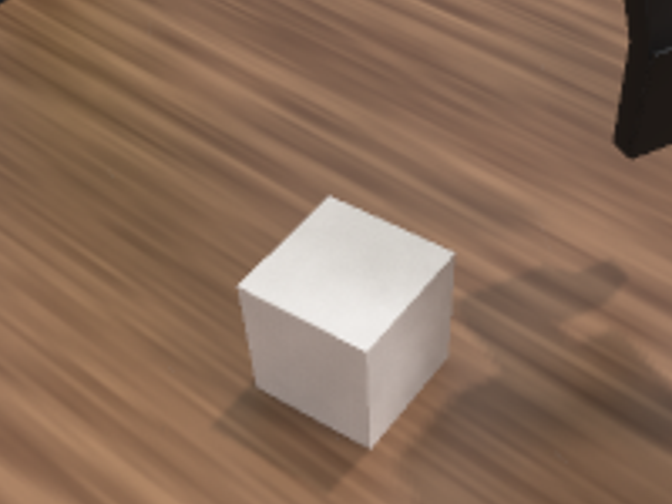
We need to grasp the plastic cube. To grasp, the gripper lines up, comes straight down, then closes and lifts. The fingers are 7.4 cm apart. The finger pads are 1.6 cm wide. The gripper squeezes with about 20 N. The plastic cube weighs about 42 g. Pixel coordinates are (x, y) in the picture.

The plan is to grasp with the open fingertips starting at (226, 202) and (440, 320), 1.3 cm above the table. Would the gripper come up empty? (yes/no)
yes
